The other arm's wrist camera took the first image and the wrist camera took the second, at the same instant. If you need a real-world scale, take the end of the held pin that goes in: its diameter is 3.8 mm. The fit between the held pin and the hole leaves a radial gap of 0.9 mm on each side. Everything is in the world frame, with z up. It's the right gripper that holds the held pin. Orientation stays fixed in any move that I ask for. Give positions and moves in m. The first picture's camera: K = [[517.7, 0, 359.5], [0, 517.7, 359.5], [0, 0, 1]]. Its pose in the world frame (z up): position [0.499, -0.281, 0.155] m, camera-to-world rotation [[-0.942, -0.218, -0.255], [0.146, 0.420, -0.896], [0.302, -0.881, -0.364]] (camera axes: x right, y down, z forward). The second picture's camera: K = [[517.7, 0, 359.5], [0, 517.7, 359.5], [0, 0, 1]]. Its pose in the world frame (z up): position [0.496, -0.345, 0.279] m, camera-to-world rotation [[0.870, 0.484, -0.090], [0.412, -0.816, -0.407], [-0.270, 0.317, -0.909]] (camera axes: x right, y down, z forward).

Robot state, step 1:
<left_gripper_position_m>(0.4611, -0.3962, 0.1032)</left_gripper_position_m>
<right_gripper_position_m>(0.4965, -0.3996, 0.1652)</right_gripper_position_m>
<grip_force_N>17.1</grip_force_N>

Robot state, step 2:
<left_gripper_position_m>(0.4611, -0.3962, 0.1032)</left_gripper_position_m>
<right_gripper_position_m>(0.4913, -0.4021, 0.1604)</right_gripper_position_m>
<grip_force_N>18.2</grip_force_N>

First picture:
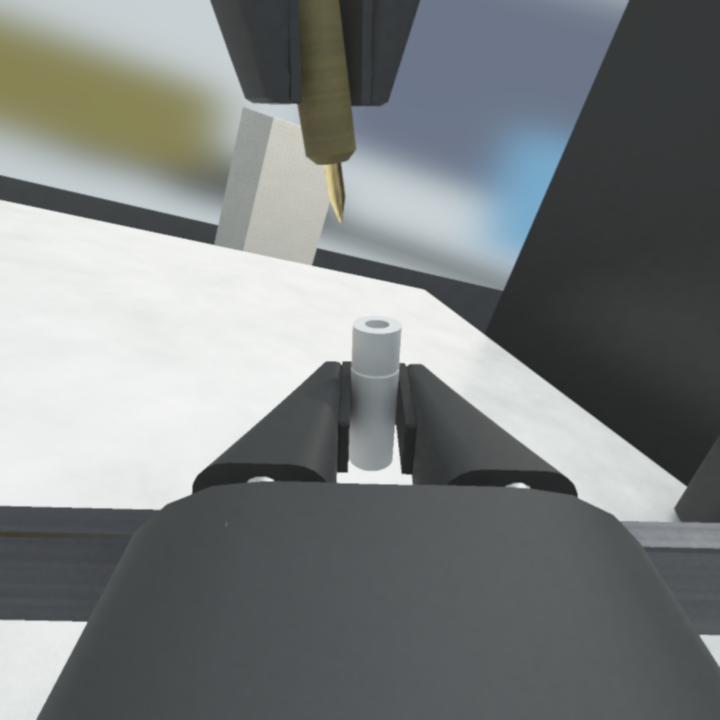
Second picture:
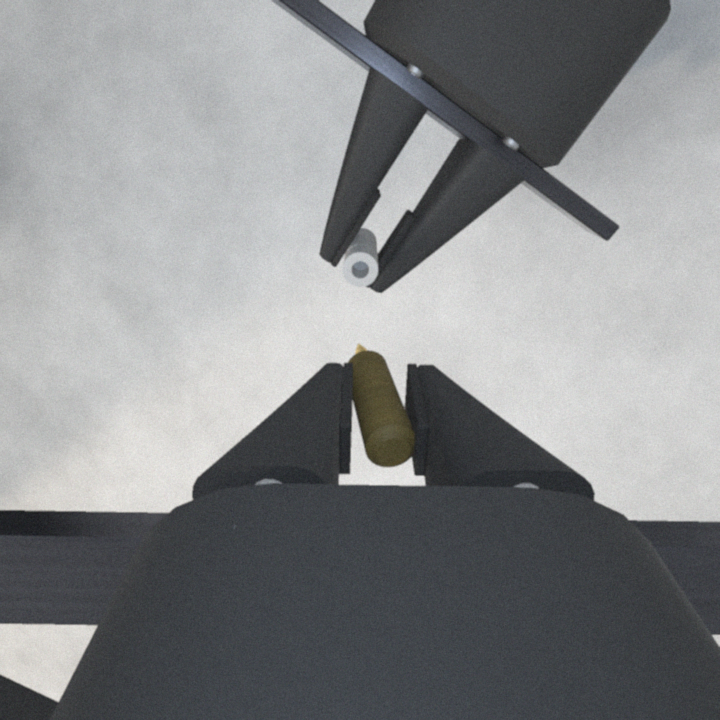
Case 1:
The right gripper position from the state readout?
(0.4913, -0.4021, 0.1604)
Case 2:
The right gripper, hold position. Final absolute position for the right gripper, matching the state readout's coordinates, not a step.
(0.4913, -0.4021, 0.1604)
